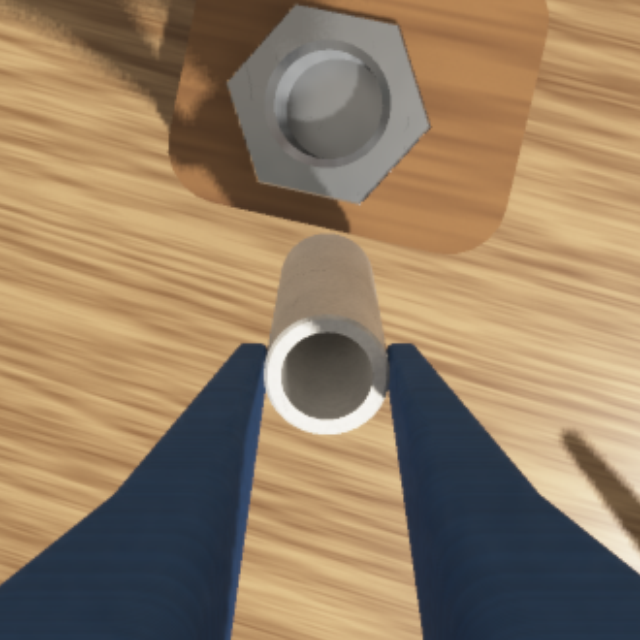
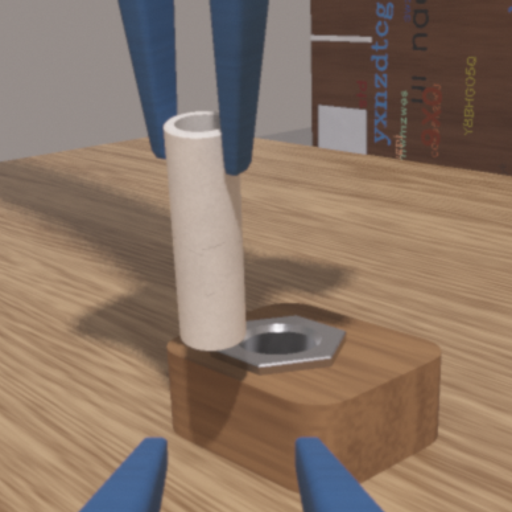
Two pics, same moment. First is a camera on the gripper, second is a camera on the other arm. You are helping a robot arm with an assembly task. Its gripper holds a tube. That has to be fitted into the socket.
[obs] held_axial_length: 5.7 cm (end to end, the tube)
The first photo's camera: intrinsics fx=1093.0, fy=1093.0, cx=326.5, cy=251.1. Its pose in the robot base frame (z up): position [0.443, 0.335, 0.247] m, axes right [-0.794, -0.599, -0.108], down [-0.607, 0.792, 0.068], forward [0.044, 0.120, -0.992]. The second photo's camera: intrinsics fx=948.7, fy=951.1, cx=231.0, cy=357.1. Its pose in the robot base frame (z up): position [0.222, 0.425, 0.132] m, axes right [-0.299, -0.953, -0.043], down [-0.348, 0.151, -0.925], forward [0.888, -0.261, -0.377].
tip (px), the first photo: [326, 278]
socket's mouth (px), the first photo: [327, 104]
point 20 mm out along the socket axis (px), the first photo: [315, 96]
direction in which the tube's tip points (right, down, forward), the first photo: [0.00, -0.21, 0.98]
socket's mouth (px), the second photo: [279, 338]
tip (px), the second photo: [213, 332]
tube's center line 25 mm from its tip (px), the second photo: [208, 247]
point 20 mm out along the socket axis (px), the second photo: [277, 274]
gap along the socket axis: 13 mm
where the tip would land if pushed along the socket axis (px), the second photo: [215, 378]
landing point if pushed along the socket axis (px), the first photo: [334, 272]
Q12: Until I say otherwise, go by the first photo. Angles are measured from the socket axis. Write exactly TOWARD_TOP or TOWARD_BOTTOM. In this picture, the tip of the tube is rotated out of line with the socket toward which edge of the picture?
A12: TOWARD_TOP
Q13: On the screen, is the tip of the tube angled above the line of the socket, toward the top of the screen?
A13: Yes
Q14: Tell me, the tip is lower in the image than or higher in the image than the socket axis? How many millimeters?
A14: 34 mm lower
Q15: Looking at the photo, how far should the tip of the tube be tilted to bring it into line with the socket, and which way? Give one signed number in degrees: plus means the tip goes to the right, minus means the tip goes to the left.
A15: 6°
